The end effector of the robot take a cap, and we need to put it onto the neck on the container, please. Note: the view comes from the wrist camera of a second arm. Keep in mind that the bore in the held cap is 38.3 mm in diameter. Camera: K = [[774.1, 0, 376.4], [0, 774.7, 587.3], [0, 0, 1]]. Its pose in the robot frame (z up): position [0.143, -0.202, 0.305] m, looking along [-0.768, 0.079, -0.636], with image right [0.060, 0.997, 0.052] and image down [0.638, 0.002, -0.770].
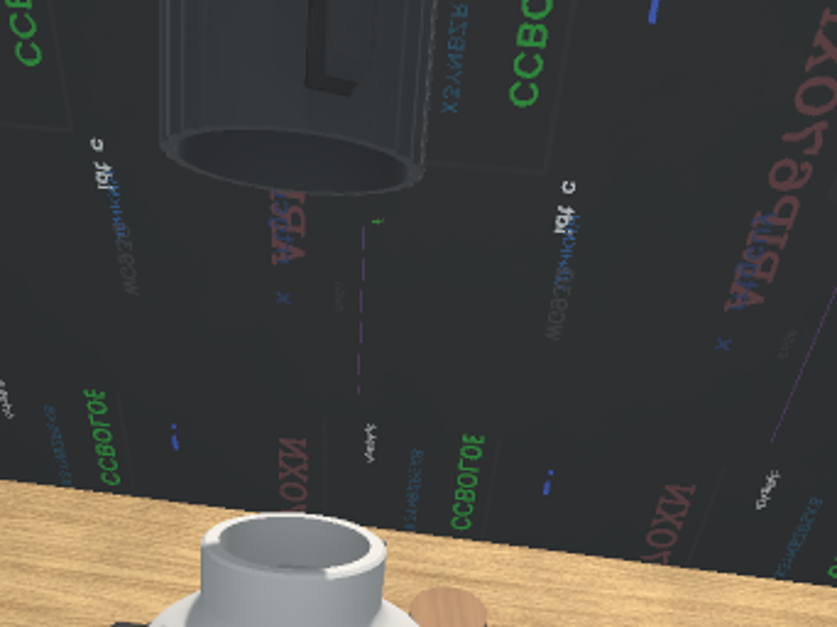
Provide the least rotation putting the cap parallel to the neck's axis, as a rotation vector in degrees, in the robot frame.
[0, 8, 0]
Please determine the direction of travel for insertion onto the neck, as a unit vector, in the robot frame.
[0.28, -0.05, -0.96]
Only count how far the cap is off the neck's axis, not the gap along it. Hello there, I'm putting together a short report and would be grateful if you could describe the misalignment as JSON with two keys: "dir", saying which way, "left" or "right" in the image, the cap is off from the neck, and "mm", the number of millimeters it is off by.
{"dir": "left", "mm": 3.0}
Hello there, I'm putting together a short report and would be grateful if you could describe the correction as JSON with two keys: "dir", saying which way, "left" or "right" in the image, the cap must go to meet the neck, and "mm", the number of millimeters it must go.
{"dir": "right", "mm": 3.0}
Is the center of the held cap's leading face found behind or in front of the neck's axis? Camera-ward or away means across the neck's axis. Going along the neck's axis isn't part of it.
in front
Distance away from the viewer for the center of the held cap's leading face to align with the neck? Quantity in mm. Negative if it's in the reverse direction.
3.7
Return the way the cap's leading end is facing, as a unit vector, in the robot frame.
[0.40, -0.05, -0.91]
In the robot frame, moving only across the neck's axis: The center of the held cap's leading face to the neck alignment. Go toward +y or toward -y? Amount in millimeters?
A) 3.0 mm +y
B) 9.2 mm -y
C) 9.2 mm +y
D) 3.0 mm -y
A
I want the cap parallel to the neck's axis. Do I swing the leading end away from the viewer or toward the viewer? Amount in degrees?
7.6° away
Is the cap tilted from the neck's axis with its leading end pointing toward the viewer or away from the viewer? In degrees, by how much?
7.6° toward
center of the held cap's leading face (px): (294, 165)
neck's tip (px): (295, 540)
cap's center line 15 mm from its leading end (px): (298, 61)
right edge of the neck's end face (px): (382, 544)
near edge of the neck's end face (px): (294, 574)
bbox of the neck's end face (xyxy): [205, 512, 382, 574]
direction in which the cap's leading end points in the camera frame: [-0.07, 0.96, 0.27]
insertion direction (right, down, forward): [-0.09, 0.92, 0.39]
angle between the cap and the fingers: 1.0°
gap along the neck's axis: 67.1 mm
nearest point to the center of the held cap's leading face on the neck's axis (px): (312, 169)
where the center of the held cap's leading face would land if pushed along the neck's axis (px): (279, 546)
